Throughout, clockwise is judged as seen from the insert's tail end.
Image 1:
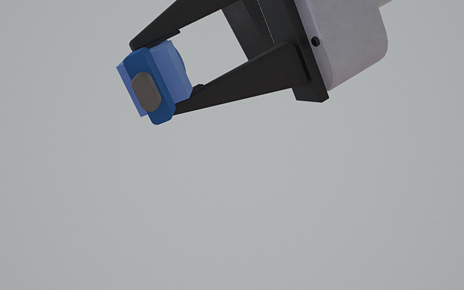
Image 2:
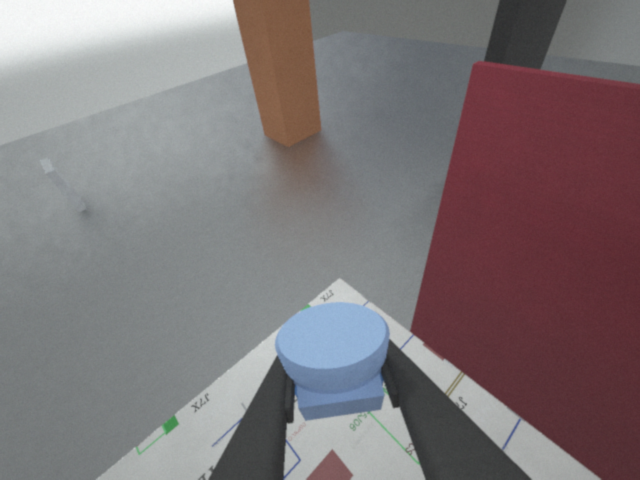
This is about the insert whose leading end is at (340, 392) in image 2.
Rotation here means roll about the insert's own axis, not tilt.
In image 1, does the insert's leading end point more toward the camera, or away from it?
toward
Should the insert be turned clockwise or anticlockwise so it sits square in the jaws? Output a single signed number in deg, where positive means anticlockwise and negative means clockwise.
0
